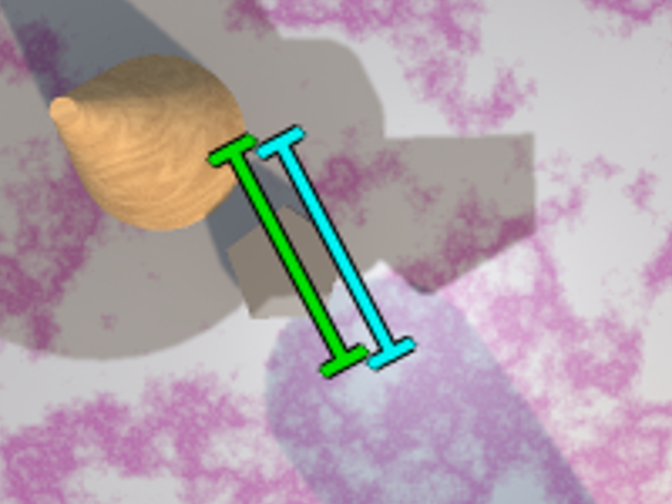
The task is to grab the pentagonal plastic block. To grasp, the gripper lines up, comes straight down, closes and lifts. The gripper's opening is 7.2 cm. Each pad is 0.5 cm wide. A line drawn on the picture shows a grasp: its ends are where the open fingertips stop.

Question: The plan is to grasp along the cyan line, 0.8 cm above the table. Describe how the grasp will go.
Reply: A finger catches its edge, and pushes it aside.
